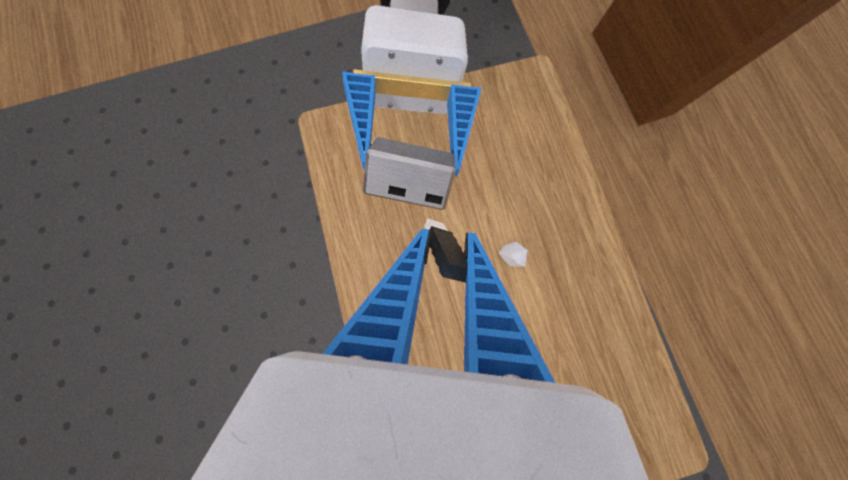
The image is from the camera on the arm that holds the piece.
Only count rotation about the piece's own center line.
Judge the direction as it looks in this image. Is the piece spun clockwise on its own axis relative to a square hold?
yes
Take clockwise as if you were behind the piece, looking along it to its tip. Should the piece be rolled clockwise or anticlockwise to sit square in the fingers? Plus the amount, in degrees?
anticlockwise, 22 degrees
